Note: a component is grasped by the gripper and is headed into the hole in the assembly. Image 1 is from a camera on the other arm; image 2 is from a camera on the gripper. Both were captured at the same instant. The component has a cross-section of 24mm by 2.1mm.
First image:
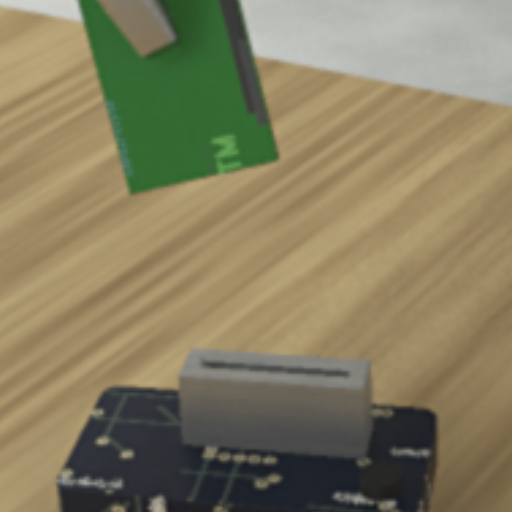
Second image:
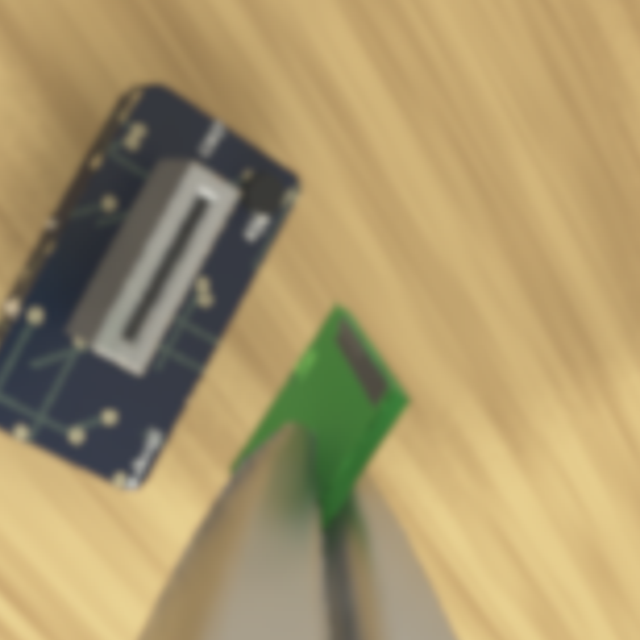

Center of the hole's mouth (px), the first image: (274, 366)
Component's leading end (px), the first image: (204, 177)
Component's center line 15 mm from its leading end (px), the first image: (179, 82)
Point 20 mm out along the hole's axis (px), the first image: (270, 258)
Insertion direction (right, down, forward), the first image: [0.05, 0.87, 0.49]
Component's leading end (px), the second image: (288, 390)
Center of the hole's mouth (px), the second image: (167, 268)
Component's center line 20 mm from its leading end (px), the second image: (312, 454)
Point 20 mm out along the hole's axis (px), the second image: (224, 285)
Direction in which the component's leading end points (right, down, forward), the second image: [-0.16, -0.26, 0.95]
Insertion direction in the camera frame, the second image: [-0.49, -0.15, 0.86]
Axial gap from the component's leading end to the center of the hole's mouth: 36.6 mm
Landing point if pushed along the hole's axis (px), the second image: (173, 338)
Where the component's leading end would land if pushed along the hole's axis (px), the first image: (216, 382)
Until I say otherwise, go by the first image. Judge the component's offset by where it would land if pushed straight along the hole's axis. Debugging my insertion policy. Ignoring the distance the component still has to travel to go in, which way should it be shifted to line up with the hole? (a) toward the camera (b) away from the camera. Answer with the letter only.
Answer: b
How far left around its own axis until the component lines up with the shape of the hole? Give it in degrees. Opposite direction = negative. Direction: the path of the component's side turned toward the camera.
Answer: 1
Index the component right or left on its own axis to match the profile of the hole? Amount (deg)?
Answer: 1 degree left
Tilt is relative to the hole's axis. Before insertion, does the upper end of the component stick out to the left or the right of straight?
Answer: left
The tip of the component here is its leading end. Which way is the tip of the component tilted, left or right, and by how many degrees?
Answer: Right, 12 degrees
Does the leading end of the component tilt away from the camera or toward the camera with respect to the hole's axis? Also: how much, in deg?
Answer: 18 degrees toward
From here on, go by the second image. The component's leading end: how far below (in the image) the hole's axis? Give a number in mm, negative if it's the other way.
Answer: 9.3
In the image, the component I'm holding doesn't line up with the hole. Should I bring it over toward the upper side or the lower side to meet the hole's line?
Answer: upper
